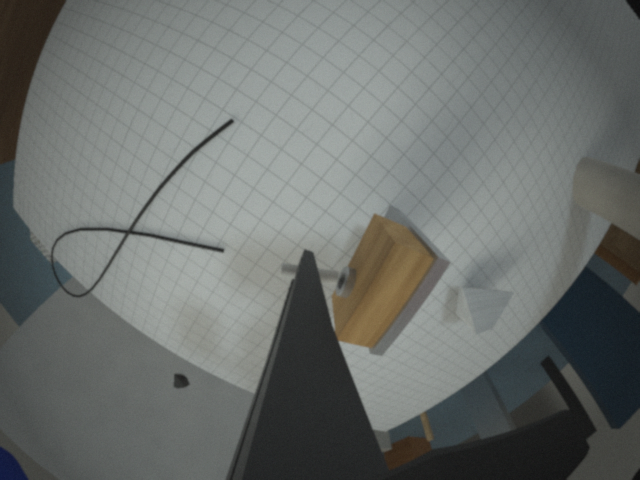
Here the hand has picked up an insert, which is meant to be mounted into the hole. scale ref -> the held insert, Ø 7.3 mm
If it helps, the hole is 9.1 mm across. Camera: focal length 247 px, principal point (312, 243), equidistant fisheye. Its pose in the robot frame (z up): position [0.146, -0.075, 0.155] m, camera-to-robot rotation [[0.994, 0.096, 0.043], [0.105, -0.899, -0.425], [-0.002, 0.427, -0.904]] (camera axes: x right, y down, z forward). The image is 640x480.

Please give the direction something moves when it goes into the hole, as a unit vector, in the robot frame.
[0.97, -0.26, 0.00]
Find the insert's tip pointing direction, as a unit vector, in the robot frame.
[1.00, -0.05, 0.03]
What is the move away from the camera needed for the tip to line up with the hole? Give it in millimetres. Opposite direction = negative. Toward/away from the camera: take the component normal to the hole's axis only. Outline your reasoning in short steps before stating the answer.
Tip at (336, 278), hole at (341, 280)
Gap along the axis ≈ 2.3 mm
Pushed straight in, it lands at (340, 279)
Its miss has a component of 0.8 px away from the camera
Scale that way ≈ 0.59 px/mm
Offset = 0.8 / 0.59 = 1.4 mm
So: -1.4
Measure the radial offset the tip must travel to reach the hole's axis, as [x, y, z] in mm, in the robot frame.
[0.1, 0.2, 1.5]
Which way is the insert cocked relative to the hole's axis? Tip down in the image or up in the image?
up
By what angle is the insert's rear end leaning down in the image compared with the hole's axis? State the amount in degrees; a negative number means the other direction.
10
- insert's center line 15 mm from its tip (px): (308, 273)
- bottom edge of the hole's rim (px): (338, 289)
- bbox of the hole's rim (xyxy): [337, 272, 345, 289]
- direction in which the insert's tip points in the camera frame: [0.99, 0.15, 0.04]
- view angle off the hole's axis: 72°
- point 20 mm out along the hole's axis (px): (304, 268)
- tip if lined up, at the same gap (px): (337, 279)
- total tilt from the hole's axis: 12°
